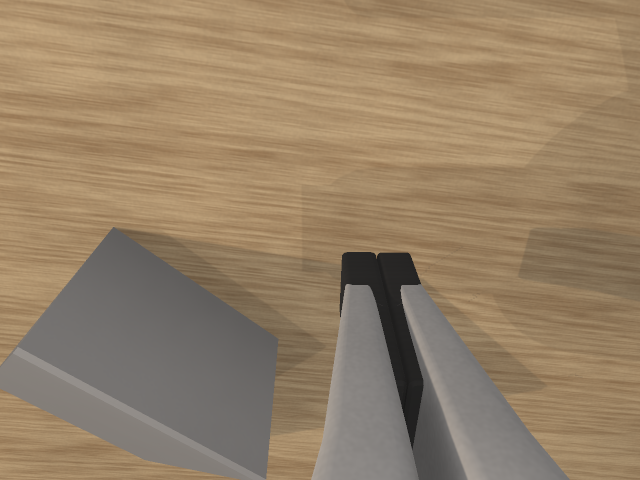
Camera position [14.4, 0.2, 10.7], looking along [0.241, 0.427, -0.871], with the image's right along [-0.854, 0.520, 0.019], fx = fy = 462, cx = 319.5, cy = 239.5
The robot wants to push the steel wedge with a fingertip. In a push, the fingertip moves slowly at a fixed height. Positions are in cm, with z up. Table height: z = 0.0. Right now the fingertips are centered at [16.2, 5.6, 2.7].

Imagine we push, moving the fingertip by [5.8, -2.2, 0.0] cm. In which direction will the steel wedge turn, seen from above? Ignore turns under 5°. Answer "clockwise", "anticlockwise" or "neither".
anticlockwise

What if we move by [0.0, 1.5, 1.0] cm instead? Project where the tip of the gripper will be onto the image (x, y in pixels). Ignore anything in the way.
[413, 361]

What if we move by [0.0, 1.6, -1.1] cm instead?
[398, 301]

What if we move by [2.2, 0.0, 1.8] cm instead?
[279, 388]

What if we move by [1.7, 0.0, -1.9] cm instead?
[306, 270]

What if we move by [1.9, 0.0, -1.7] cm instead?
[297, 278]

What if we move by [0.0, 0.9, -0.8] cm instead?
[387, 289]
